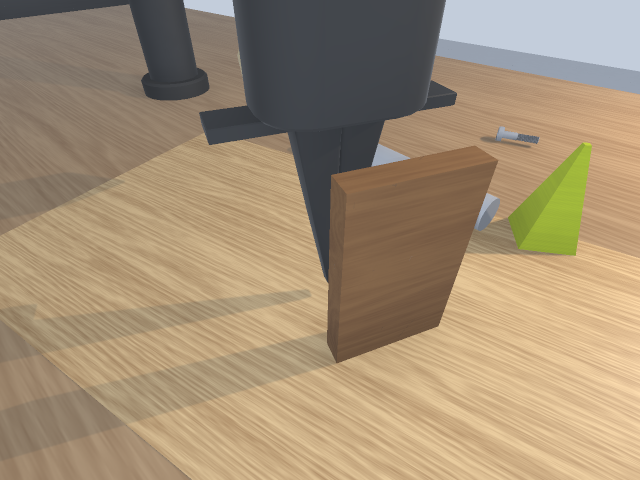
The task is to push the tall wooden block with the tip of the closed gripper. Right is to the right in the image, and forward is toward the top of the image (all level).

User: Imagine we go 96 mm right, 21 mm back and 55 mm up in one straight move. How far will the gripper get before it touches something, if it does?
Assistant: About 59 mm
